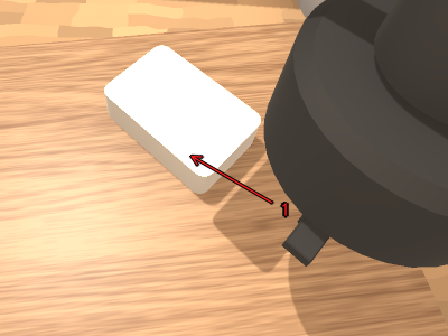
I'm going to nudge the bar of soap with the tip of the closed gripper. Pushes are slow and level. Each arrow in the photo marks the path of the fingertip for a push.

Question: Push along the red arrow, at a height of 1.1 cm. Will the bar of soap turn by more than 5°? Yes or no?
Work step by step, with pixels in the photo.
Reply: The push goes from (271, 202) to (191, 156).
In the photo, it goes mostly left.
The center of mass is at (179, 114).
The push's line passes below the center of mass.
Pushing left, below the center of mass, turns it clockwise.
Answer: Yes
